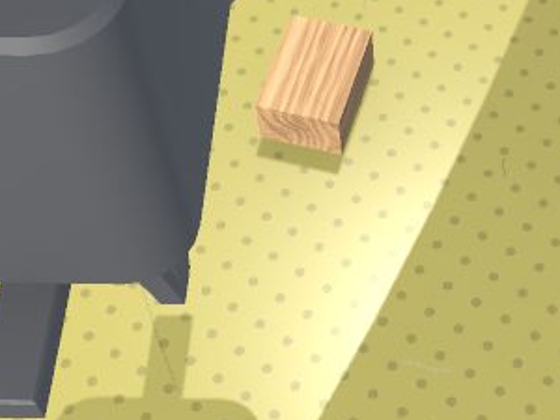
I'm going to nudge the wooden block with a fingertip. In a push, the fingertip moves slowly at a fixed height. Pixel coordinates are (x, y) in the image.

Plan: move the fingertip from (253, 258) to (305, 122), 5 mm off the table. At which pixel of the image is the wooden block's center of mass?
(316, 84)

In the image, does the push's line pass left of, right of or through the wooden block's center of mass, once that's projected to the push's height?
Through it

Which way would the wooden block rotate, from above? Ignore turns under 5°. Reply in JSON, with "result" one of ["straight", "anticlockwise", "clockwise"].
{"result": "straight"}
